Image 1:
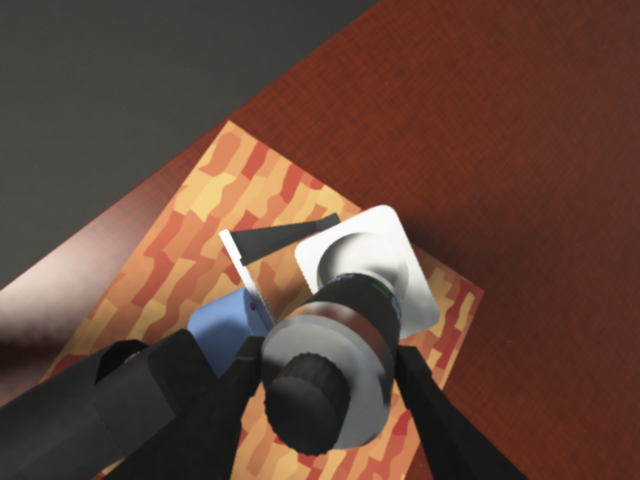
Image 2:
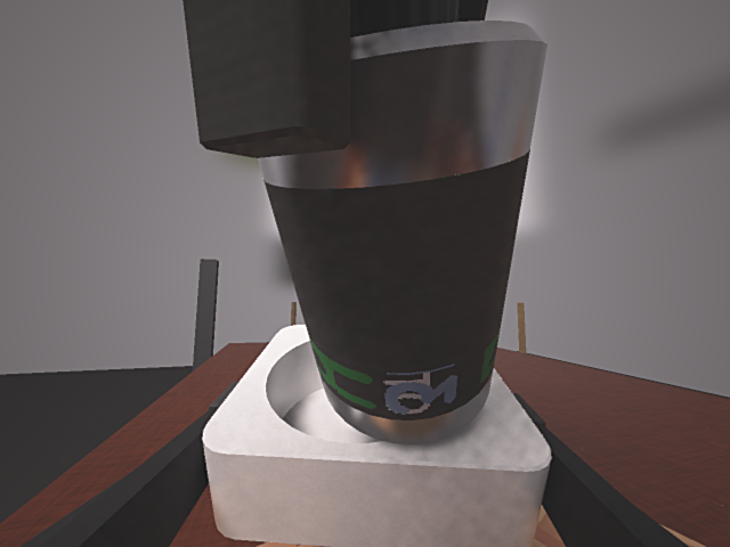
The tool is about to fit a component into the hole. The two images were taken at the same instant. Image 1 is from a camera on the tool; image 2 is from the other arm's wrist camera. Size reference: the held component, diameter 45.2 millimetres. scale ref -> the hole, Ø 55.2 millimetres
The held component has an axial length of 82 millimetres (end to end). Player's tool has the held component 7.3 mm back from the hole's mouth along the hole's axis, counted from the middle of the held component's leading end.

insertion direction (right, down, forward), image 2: [-0.01, 0.97, 0.24]
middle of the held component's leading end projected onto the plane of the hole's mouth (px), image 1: [359, 302]

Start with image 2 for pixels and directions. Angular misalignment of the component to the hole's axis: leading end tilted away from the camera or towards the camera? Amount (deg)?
away, 17 degrees

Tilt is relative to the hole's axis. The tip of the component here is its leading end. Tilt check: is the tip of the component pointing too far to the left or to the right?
right

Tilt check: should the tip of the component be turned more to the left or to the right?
left
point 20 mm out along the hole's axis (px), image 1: [366, 287]
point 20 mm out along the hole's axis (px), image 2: [357, 312]
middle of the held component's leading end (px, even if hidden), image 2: [402, 365]
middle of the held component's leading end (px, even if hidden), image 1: [361, 306]
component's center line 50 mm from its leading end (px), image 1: [334, 353]

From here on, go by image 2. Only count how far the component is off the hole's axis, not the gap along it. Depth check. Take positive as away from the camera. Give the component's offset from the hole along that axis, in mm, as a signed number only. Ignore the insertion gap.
-7.1

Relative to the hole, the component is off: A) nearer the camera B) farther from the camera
A

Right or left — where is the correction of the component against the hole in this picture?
Left

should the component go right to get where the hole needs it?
no
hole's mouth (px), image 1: [361, 277]
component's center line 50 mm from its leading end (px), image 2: [390, 187]
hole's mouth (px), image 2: [356, 371]
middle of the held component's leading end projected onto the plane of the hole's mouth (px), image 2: [401, 388]

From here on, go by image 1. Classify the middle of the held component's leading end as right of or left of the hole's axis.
left

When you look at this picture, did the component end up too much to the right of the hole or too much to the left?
left
